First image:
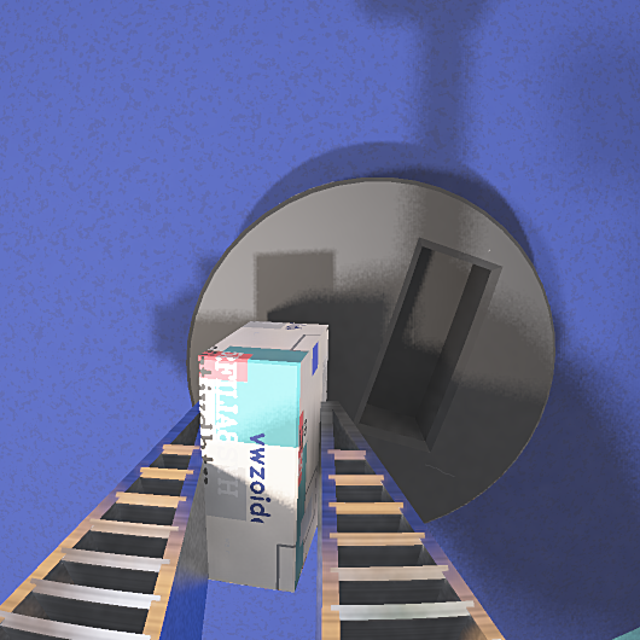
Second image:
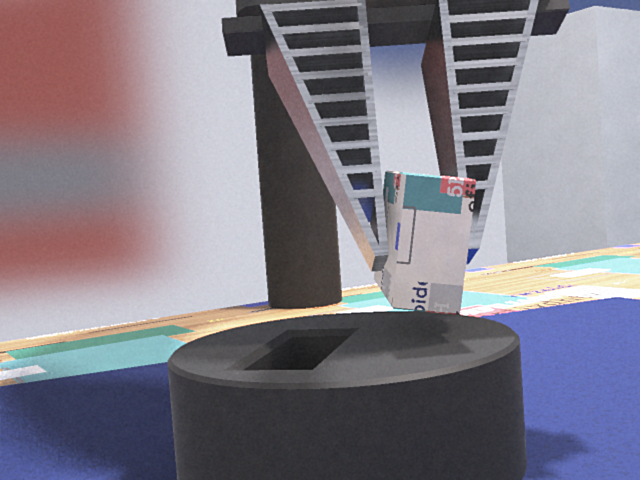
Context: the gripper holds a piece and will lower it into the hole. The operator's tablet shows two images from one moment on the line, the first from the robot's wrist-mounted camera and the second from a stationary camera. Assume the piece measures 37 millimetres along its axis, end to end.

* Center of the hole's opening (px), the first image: (426, 350)
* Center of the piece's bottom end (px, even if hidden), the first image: (288, 420)
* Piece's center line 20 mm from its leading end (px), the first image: (269, 450)
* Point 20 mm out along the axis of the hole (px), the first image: (443, 375)
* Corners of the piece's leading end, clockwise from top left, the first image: (253, 322), (326, 326), (320, 508), (253, 501)
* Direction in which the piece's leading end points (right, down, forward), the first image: [0.23, -0.16, 0.96]
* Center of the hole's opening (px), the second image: (298, 347)
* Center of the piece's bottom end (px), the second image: (412, 295)
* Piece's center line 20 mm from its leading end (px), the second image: (419, 231)
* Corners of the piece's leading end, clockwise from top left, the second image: (375, 280), (427, 285), (458, 314), (393, 308)
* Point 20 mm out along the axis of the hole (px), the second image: (293, 277)
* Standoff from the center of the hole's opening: 0.0099 m
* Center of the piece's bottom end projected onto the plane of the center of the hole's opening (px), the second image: (414, 327)
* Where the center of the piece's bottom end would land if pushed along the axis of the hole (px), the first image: (289, 405)

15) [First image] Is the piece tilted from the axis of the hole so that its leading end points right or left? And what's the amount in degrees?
9° right

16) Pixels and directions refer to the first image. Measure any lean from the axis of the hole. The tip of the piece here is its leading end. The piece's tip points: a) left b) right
b

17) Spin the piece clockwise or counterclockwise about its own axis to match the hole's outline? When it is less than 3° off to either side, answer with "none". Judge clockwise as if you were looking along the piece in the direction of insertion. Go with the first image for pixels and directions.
Clockwise

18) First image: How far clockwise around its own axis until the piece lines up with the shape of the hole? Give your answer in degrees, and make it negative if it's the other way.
17

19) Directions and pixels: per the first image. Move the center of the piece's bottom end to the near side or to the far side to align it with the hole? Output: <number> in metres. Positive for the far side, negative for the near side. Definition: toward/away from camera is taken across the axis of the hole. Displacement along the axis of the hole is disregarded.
-0.0058

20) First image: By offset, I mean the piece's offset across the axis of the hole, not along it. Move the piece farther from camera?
No

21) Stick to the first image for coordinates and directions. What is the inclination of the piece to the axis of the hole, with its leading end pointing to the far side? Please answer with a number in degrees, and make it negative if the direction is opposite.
5

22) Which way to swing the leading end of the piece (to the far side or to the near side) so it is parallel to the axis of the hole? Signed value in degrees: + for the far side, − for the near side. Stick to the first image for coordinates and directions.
-5

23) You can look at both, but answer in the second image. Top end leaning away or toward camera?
toward

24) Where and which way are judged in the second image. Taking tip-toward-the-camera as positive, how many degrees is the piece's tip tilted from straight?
-2 degrees
